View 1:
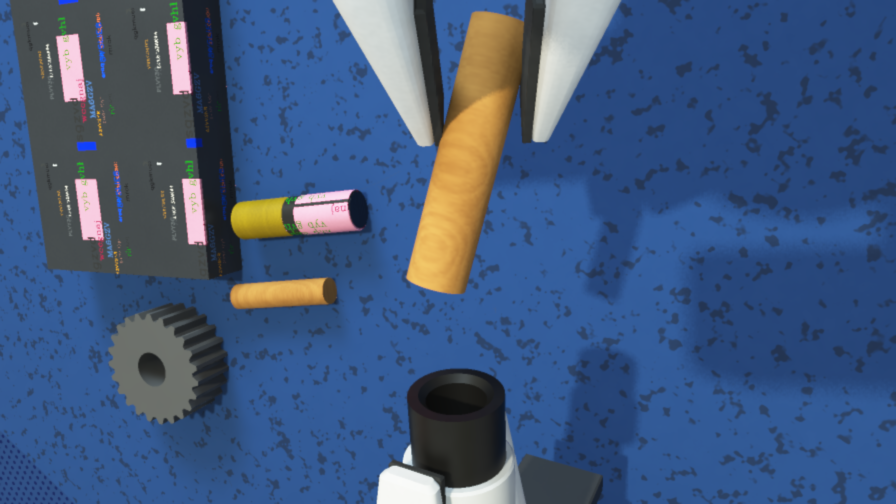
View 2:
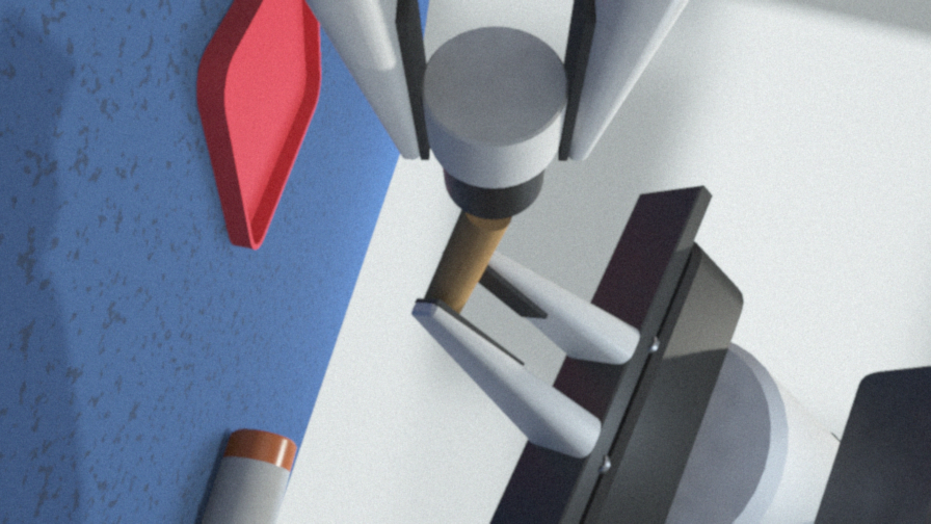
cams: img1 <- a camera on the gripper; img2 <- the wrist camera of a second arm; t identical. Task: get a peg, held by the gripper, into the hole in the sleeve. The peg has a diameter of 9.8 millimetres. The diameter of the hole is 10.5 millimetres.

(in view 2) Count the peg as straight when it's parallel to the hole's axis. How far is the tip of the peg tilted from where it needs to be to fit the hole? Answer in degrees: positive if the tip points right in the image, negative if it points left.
+17°
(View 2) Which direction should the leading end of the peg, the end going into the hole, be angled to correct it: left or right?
left
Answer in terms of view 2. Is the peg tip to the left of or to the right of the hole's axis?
Left
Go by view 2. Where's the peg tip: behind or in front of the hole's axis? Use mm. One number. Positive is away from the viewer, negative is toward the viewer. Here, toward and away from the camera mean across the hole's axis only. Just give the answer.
3.3
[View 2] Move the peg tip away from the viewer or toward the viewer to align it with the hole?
Toward
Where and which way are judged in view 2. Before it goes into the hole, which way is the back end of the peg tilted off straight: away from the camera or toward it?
The back end is tilted 10° toward the camera.
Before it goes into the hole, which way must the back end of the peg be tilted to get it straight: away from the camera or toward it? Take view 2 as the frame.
The back end must be tilted 10° away from the camera.
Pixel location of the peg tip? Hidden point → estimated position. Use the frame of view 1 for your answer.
(435, 284)
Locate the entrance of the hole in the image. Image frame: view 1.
(455, 393)
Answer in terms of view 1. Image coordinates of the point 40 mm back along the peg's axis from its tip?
(499, 34)
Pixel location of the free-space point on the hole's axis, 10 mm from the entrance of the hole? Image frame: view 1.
(453, 339)
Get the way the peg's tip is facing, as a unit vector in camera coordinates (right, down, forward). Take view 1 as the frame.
[-0.25, 0.96, 0.15]
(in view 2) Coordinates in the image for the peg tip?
(488, 210)
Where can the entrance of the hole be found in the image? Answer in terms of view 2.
(493, 175)
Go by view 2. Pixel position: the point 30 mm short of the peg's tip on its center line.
(451, 286)
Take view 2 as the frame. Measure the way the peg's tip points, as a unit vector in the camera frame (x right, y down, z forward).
[0.26, -0.52, -0.81]
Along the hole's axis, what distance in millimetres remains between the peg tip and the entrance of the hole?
19.0 mm
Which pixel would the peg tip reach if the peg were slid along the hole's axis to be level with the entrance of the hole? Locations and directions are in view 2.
(488, 158)
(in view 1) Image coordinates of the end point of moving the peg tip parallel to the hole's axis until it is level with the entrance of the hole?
(441, 386)
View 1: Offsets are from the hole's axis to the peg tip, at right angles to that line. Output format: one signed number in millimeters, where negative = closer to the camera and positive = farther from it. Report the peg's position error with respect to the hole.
2.4
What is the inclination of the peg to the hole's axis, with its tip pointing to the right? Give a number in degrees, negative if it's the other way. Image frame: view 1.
-17
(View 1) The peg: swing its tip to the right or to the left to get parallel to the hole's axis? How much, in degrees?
Right, 17°
